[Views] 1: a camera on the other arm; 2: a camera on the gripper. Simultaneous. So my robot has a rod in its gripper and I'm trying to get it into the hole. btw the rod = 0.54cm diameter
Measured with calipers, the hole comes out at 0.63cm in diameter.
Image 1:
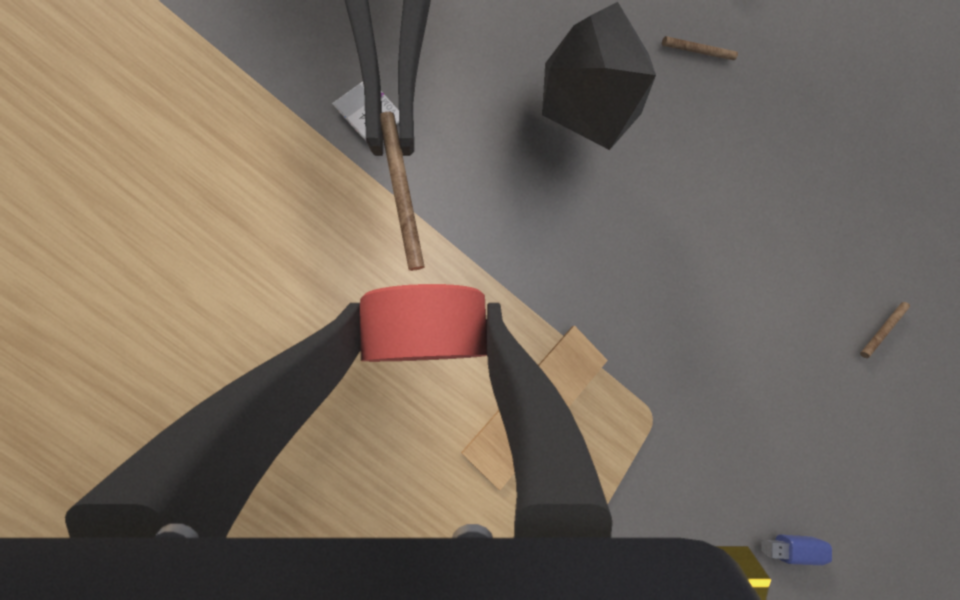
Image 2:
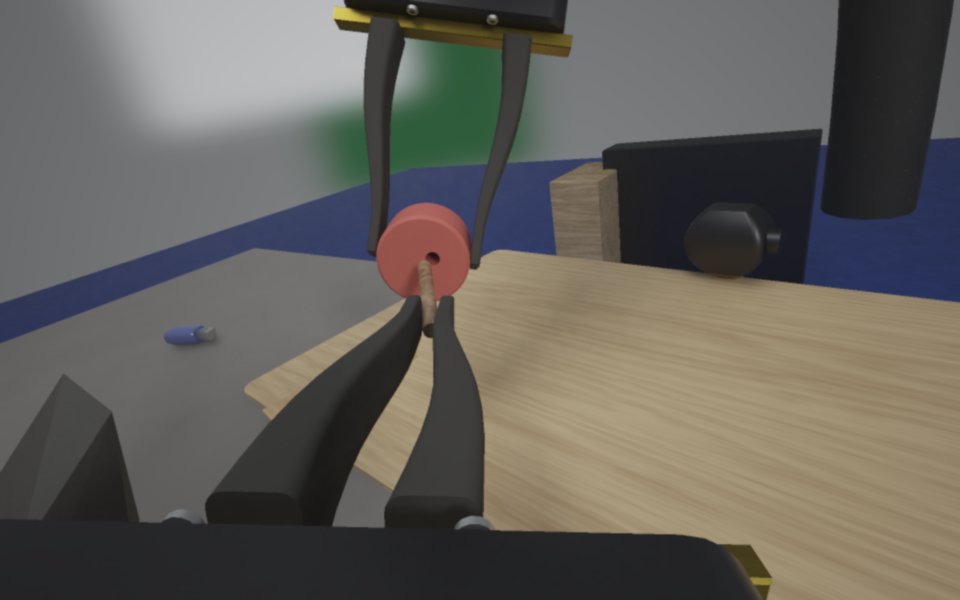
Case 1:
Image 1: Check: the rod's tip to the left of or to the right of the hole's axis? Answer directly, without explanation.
right
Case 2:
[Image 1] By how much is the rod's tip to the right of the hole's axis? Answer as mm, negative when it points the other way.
2
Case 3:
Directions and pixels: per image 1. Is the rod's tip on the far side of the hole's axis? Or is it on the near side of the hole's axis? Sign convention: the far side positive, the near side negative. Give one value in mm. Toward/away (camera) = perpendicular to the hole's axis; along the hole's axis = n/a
0
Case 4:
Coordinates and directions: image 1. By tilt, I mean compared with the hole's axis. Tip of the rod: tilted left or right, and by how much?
Right by 9°
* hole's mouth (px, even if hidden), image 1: [409, 294]
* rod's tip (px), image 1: [416, 268]
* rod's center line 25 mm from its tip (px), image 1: [402, 195]
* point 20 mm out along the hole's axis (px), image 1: [408, 234]
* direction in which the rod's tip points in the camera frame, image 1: [0.21, 0.97, -0.13]
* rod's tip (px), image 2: [424, 266]
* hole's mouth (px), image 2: [432, 258]
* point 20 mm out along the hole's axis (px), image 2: [427, 277]
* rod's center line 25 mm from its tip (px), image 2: [427, 291]
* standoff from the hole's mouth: 8 mm
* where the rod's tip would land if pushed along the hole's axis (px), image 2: [427, 259]
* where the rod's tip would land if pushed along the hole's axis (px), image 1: [417, 294]
